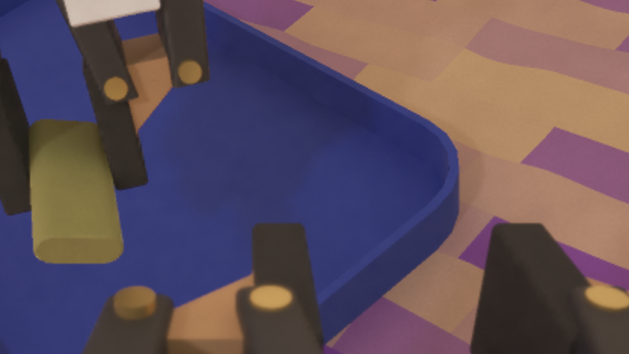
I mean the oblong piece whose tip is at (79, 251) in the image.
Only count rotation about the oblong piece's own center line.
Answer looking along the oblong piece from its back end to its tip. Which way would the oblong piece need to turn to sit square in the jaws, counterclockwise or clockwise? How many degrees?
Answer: 20 degrees clockwise
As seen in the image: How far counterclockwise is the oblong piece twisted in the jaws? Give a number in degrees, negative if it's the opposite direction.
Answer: -20
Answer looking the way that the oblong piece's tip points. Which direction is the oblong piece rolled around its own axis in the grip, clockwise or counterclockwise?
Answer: counterclockwise
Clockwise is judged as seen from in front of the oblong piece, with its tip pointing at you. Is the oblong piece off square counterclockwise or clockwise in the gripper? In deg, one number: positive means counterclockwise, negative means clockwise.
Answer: -20
